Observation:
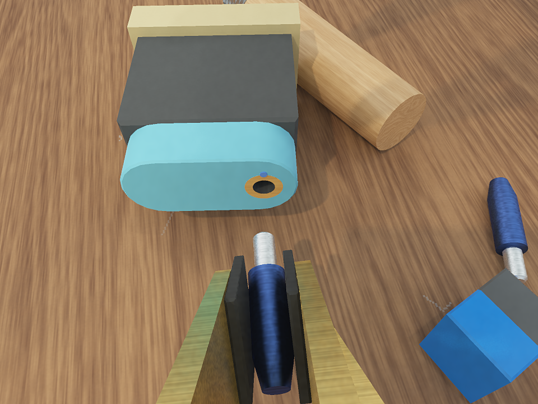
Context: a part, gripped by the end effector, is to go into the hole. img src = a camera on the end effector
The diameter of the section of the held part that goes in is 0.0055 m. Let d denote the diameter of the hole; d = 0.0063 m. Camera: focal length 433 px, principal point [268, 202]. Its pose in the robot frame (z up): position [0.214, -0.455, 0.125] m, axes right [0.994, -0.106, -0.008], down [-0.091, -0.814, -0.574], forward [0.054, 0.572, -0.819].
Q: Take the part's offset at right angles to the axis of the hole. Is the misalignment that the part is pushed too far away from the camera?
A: No

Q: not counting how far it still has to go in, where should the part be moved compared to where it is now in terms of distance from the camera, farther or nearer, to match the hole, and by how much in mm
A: farther, 1 mm

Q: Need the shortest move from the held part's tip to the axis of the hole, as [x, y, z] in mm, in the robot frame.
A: [0.3, 0.0, -1.3]

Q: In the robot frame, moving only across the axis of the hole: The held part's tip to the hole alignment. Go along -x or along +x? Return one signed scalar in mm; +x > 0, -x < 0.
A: 0

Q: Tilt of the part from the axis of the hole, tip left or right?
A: left

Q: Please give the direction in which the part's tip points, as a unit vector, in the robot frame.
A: [0.03, 1.00, -0.07]

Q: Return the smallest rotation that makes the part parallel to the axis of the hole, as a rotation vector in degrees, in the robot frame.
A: [4, 0, -3]

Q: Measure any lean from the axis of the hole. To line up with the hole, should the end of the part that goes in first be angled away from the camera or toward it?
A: toward

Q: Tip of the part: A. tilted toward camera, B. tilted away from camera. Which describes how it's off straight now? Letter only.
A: B
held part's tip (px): [263, 236]
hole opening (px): [263, 187]
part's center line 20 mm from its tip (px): [269, 308]
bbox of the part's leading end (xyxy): [255, 231, 270, 240]
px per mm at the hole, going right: 3.6
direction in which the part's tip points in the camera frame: [-0.08, -0.77, 0.63]
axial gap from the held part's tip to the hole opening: 17 mm
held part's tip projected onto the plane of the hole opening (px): [262, 184]
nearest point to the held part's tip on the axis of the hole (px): [264, 238]
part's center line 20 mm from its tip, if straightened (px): [264, 311]
